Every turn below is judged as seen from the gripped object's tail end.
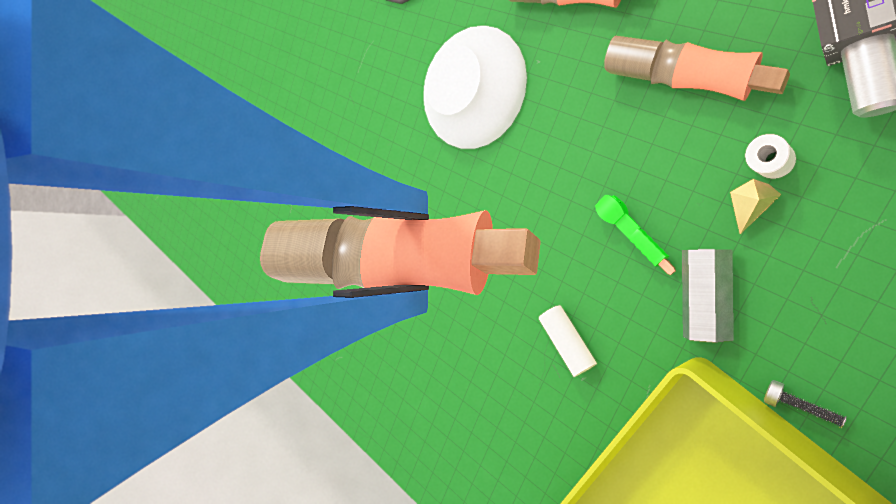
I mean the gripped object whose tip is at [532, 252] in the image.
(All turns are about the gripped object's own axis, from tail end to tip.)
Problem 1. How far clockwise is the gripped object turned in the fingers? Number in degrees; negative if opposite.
-17
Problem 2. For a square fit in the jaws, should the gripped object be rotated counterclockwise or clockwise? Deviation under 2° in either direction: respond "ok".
clockwise
